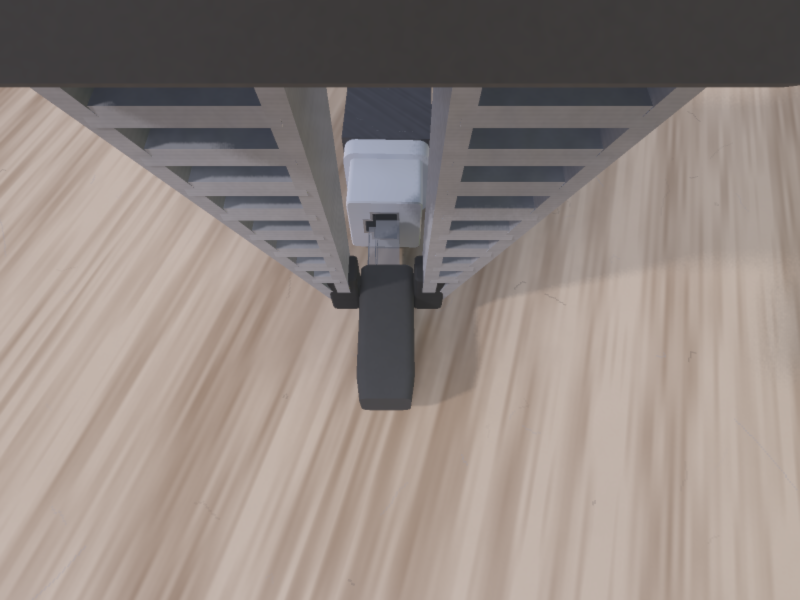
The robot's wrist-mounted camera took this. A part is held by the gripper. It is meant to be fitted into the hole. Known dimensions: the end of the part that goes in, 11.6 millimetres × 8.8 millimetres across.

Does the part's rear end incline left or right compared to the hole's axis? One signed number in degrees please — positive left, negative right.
-1.5
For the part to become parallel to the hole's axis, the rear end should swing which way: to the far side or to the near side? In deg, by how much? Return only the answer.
1.3 deg to the near side
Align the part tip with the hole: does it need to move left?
Yes
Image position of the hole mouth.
x=385, y=226
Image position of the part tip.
x=388, y=231
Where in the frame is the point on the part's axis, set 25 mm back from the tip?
x=387, y=308
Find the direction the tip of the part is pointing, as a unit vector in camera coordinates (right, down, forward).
[0.00, -0.90, 0.44]
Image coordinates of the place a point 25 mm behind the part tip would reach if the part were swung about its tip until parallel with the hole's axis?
x=384, y=307
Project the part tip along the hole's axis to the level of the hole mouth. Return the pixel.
x=388, y=227
